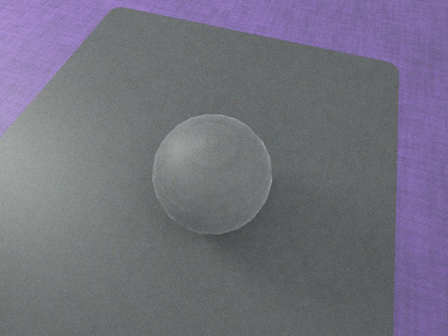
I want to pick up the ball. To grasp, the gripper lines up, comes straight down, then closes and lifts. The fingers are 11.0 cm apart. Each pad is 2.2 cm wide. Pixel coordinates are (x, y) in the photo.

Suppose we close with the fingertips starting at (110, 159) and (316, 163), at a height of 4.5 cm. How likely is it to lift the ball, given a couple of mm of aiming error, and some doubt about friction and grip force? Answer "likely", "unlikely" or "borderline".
borderline
